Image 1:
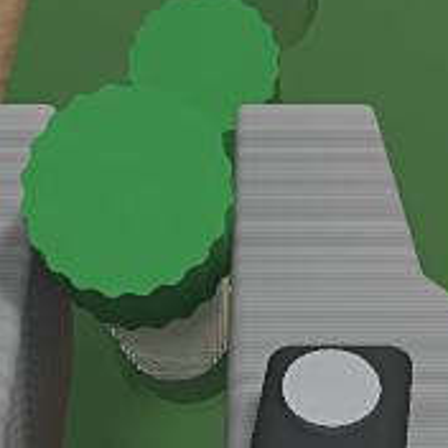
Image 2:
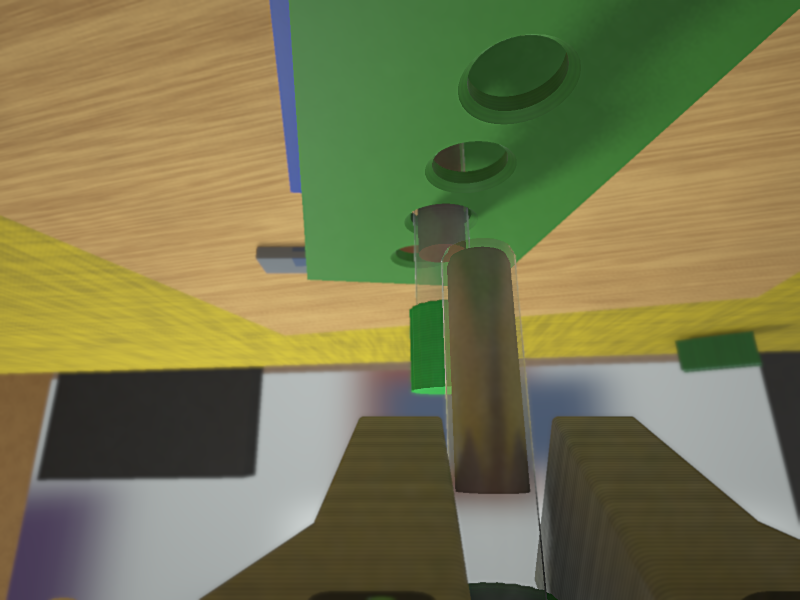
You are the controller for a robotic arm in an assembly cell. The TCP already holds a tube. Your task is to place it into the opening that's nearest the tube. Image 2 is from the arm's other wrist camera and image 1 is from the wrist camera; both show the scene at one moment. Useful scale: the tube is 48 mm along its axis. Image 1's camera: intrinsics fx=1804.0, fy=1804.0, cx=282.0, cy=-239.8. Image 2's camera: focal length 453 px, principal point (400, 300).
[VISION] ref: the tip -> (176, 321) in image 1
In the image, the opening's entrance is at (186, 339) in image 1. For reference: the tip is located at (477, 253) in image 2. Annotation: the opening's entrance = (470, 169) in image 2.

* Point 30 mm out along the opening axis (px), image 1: (158, 260)
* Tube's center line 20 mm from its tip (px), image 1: (159, 277)
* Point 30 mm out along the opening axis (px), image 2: (487, 406)
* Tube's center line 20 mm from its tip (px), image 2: (488, 424)
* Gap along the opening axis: 12.0 mm
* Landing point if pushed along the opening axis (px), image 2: (471, 166)
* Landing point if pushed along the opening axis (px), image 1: (186, 348)

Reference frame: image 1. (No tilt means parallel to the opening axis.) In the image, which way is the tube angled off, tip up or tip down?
Tip up

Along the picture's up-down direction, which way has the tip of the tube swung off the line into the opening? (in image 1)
Upward

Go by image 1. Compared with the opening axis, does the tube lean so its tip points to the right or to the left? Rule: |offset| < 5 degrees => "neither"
neither

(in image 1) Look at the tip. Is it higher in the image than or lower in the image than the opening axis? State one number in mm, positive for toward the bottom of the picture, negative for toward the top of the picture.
0.7

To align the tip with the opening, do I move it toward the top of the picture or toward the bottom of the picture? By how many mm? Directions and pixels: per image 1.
Up, 0.7 mm
